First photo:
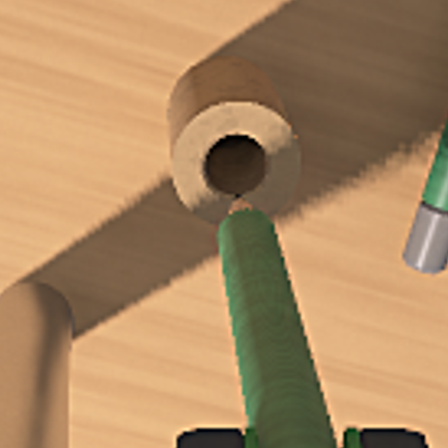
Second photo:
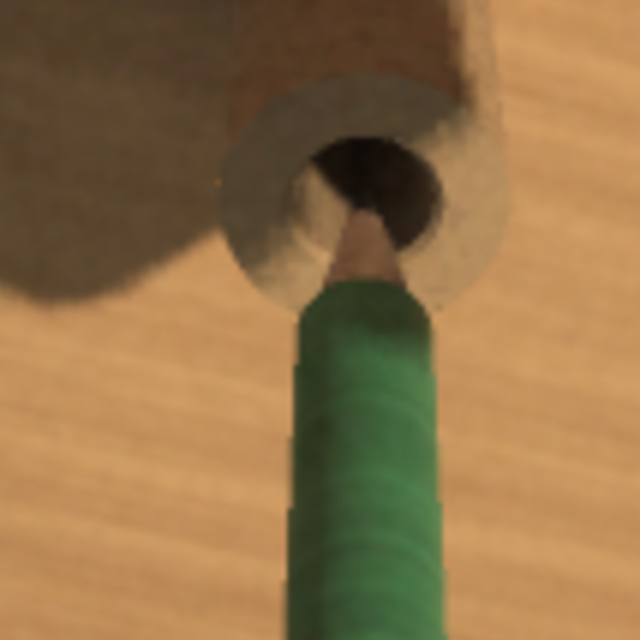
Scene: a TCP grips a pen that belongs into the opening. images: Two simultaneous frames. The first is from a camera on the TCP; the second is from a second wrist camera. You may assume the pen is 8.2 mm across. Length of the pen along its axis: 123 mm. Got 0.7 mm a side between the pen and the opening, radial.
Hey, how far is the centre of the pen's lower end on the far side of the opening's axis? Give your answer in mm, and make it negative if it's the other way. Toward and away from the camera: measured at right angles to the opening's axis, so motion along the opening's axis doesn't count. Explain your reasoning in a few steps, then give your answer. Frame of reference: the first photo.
The first photo: leading end at (237,197), opening at (236,166)
The second photo: leading end at (364,194), opening at (364,203)
Let g be the gap along the axis, d the offset away from the first photo's camera, and s the offset to the right in the first photo
s ≈ -0.8 mm
In the first photo it looks 4.5 mm out along the axis: 0.29 g + 0.96 d + 0.01 s = 4.5
In the second photo it looks -0.6 mm out along the axis: 0.49 g - 0.85 d + 0.22 s = -0.6
Solving: g = 4.8 mm, d = 3.3 mm
Answer: +3.3
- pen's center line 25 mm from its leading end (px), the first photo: (251,256)
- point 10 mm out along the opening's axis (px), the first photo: (241,186)
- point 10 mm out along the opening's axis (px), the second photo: (364,280)
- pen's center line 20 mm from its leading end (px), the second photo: (364,360)
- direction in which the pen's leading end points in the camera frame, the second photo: [-0.01, -0.42, 0.91]
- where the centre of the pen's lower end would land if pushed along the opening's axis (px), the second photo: (364,160)
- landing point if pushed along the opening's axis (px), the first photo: (235,187)
